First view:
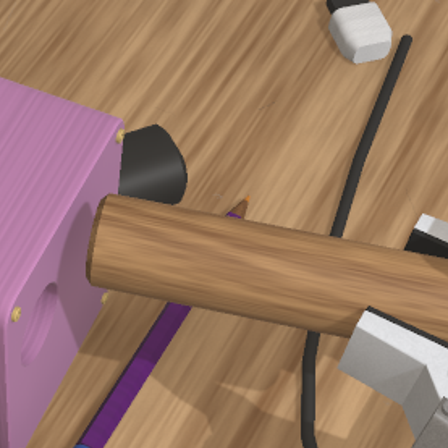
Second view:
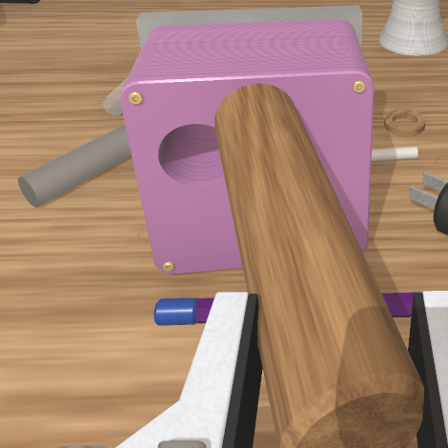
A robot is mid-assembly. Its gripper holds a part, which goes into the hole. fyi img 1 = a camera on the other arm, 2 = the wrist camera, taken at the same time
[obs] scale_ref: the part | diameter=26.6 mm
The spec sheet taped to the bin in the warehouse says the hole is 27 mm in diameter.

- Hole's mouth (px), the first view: (39, 324)
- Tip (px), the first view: (94, 238)
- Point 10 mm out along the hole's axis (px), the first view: (69, 336)
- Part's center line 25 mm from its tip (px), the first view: (177, 255)
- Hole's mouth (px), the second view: (197, 156)
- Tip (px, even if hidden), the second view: (255, 116)
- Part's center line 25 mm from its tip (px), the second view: (269, 159)
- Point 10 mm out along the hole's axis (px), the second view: (194, 173)
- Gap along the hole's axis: 8 mm
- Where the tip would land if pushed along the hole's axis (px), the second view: (255, 104)
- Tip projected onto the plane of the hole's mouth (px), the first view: (70, 230)
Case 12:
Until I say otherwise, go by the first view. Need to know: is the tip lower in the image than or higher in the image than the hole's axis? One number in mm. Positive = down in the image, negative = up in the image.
-29
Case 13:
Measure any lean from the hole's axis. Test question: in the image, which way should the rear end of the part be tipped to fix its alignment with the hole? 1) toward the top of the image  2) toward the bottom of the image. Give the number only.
2
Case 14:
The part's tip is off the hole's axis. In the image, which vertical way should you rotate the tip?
Up
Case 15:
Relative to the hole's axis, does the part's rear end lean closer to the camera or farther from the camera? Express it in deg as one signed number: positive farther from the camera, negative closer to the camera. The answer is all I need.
6
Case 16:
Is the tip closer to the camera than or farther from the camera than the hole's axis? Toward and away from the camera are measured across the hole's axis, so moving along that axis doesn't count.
Closer
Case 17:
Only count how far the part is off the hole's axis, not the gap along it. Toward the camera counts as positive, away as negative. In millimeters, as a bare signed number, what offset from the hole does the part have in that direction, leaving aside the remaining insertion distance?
3
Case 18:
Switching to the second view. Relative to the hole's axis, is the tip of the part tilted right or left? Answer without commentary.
Left
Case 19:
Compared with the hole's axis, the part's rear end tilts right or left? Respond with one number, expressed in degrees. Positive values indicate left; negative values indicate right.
-10
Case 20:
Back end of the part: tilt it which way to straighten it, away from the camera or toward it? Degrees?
Away from the camera, 2°
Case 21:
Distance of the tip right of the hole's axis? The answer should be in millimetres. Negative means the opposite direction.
17
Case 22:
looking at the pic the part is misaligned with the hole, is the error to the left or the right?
to the right
